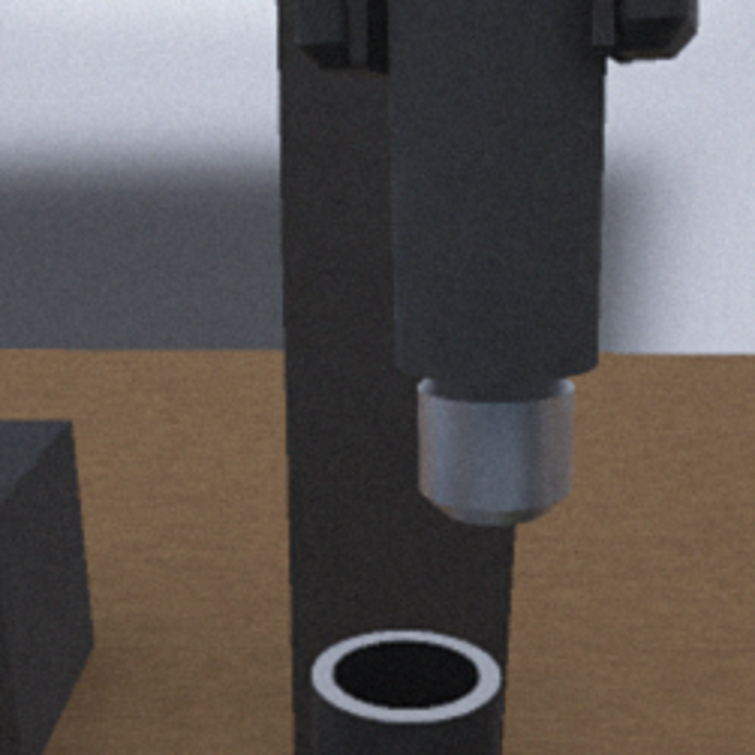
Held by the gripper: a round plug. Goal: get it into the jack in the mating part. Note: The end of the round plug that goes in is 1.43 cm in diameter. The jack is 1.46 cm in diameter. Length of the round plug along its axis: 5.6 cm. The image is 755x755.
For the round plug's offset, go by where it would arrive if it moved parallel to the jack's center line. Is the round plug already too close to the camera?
No
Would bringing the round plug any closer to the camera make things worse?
No
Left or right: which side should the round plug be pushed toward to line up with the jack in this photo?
left
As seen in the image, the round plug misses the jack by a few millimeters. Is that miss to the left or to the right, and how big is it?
To the right, 8.2 mm
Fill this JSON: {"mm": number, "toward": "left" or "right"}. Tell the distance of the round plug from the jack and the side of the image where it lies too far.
{"mm": 8.2, "toward": "right"}
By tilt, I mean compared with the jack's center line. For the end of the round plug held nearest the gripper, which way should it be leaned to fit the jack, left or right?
right
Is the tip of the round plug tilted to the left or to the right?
The tip is tilted to the right.
